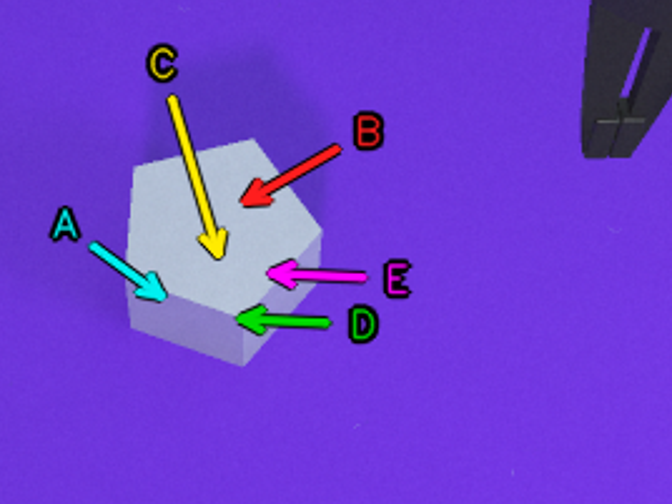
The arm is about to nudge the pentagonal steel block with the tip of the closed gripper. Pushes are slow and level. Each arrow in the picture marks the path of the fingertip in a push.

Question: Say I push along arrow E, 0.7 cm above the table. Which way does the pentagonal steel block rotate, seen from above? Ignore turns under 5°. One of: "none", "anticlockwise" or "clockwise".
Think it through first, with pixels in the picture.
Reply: The push goes from (363, 277) to (272, 273).
In the picture, it goes mostly left.
The center of mass is at (216, 252). Projected to the push's height, it's at (216, 270).
The push's line passes through the center of mass.
Pushing left, through the center of mass, slides it with almost no turn.
Answer: none
